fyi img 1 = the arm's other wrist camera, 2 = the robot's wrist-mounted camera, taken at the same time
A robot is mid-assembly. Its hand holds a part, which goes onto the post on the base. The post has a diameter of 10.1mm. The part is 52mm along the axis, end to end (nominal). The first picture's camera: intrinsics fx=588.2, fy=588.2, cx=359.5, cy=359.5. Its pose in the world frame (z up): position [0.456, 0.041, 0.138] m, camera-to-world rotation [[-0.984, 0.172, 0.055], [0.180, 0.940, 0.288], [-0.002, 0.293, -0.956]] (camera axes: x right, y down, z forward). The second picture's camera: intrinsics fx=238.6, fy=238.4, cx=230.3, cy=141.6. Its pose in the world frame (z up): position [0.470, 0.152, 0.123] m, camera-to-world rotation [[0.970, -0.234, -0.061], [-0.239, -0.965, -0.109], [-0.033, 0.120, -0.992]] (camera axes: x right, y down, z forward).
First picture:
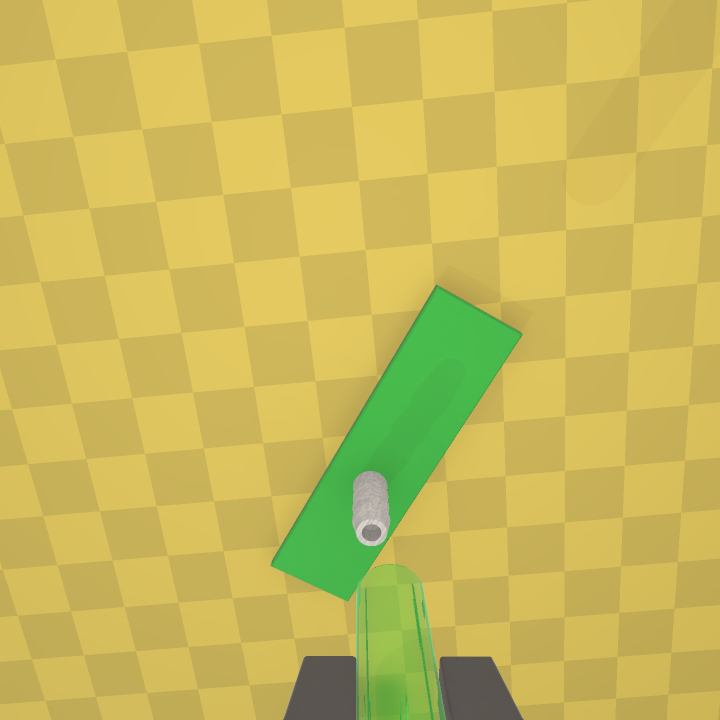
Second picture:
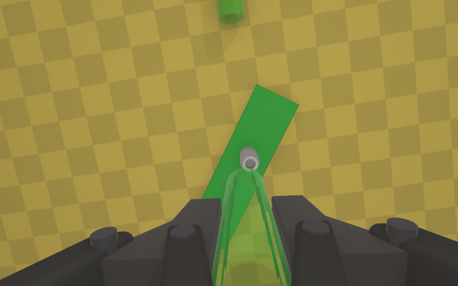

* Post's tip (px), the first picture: (371, 532)
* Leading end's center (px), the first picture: (389, 592)
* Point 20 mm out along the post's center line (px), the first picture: (373, 584)
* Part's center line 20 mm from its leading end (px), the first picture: (395, 664)
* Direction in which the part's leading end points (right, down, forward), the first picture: [-0.01, -0.26, 0.97]
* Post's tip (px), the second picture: (250, 164)
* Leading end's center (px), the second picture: (245, 185)
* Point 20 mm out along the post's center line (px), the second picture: (252, 174)
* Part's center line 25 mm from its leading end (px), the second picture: (246, 215)
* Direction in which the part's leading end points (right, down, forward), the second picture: [0.04, -0.16, 0.99]
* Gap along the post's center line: 25.8 mm
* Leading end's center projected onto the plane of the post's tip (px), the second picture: (243, 169)
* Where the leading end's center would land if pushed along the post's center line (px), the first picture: (385, 524)
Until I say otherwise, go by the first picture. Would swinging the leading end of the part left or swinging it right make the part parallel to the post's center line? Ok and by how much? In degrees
1° right
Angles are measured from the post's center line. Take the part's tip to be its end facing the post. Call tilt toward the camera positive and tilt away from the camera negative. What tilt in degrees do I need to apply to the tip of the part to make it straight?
+2°
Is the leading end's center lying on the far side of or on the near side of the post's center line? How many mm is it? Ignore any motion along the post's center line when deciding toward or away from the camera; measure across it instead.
2.3 mm to the near side
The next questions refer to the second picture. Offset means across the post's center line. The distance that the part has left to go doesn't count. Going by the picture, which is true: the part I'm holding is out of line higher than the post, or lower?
lower
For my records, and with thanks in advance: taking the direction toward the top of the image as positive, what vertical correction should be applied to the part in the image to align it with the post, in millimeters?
+2.7 mm
